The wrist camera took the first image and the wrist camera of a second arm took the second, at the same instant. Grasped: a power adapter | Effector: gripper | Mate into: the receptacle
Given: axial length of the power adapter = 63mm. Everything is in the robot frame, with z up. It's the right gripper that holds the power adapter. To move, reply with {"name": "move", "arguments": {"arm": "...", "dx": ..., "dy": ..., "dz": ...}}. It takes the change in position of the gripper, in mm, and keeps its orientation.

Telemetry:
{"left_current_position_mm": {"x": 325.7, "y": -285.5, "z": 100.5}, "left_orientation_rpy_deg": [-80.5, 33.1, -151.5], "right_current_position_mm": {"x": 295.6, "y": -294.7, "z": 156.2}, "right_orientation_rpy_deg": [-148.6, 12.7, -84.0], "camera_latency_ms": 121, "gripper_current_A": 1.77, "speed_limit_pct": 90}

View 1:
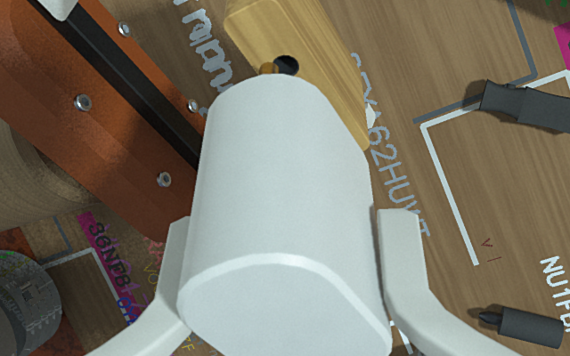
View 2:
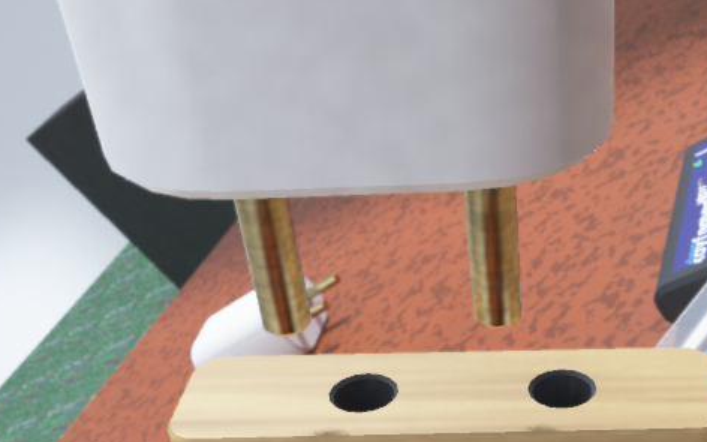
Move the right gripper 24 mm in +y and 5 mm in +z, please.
{"name": "move", "arguments": {"arm": "right", "dx": 0.0, "dy": 24.0, "dz": 5.0}}
